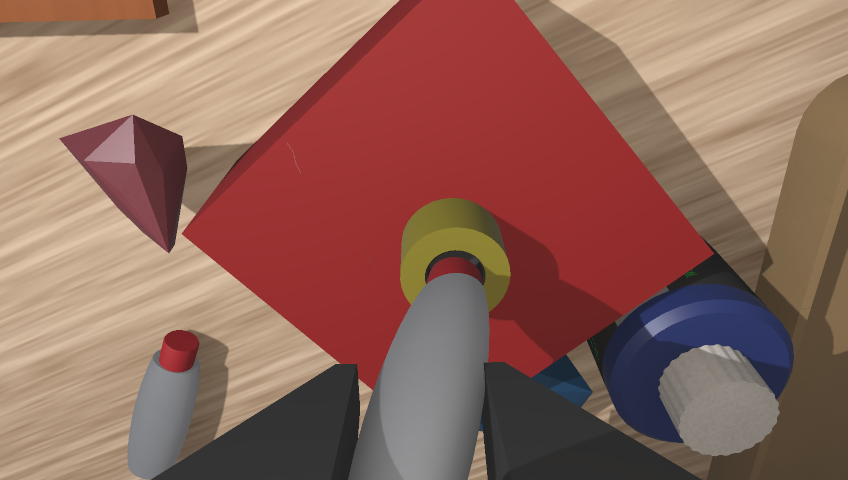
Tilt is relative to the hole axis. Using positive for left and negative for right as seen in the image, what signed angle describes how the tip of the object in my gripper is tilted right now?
-10°

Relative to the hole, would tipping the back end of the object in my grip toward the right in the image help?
Yes

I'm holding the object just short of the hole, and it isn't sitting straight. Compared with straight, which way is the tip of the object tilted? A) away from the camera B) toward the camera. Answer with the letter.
A
